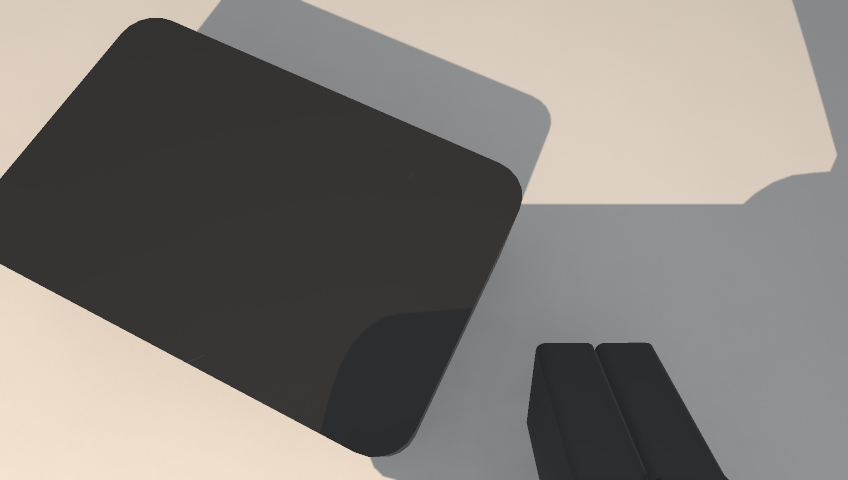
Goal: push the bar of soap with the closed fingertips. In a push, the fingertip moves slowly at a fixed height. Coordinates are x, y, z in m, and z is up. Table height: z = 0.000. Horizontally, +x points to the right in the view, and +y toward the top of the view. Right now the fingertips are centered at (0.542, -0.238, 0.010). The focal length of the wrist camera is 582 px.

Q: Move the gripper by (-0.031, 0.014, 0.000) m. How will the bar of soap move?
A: It slides along with almost no turn.
